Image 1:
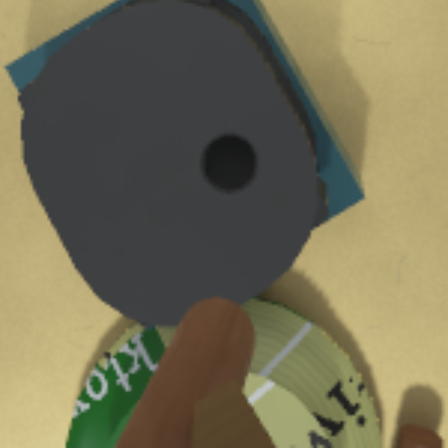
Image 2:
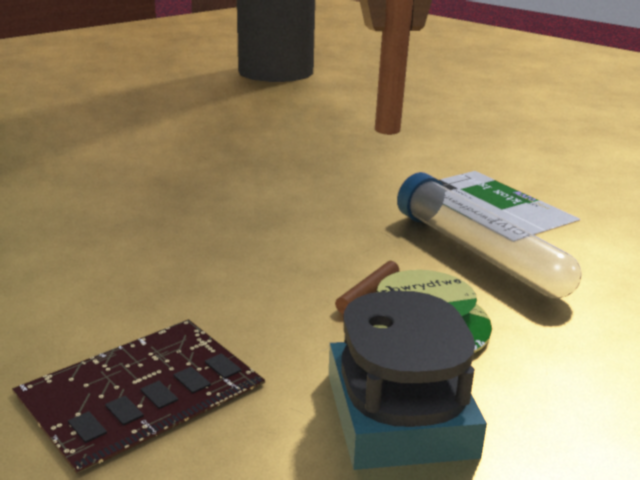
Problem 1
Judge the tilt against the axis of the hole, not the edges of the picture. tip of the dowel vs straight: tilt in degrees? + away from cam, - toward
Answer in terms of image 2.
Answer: +5.3°
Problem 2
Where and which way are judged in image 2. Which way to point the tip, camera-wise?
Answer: Toward the camera.
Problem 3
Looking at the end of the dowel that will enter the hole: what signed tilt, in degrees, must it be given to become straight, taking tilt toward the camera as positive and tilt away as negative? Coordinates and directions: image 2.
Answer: 5.3°
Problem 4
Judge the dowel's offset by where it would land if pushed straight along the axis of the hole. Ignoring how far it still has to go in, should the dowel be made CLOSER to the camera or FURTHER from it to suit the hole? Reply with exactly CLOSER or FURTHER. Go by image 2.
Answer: CLOSER
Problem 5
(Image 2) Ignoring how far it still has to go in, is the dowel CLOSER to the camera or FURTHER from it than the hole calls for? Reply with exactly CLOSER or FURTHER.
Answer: FURTHER
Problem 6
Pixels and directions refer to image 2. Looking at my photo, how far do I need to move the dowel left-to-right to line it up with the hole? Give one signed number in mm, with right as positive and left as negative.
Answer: +2 mm
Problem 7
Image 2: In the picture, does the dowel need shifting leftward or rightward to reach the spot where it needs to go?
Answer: It needs shifting rightward.
